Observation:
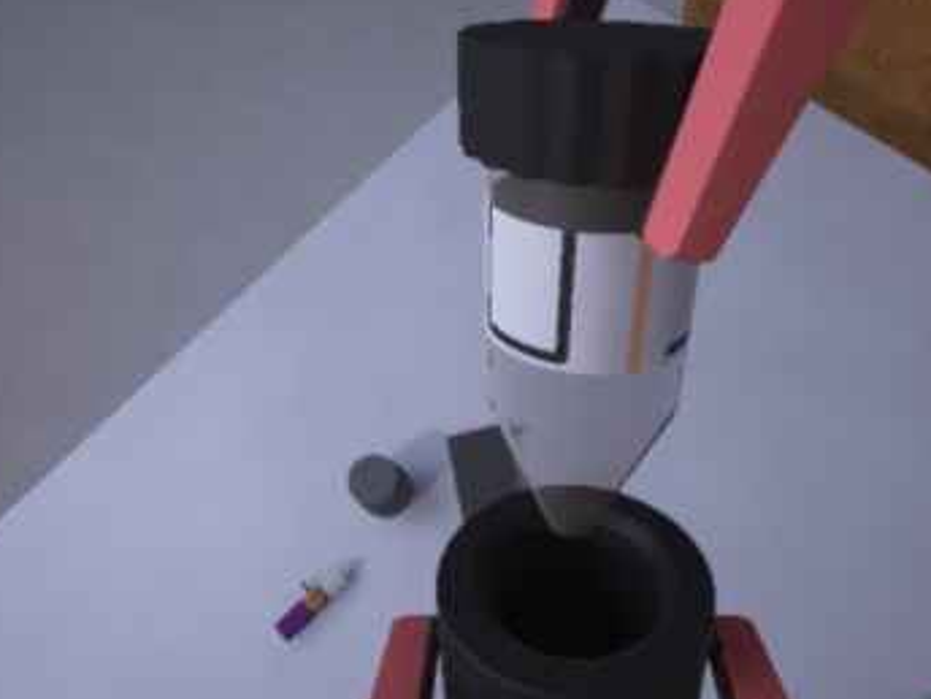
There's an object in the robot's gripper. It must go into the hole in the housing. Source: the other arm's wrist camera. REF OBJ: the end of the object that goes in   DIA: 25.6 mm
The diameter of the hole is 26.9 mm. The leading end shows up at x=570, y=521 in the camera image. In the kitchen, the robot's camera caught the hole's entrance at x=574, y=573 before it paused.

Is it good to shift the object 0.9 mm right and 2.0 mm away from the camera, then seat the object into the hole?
No. That move goes the wrong way. Shift the object 0.9 mm right and 2.0 mm towards the camera. Then slide it straight in.
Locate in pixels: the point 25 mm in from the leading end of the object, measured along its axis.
x=582, y=376
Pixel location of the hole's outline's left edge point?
x=485, y=567
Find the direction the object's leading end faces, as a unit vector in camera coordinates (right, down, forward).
[-0.03, 0.88, 0.47]
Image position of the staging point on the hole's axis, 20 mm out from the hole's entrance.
x=579, y=468
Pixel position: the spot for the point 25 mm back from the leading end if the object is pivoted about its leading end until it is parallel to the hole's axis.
x=576, y=377
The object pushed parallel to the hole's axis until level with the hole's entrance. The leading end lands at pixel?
x=568, y=563
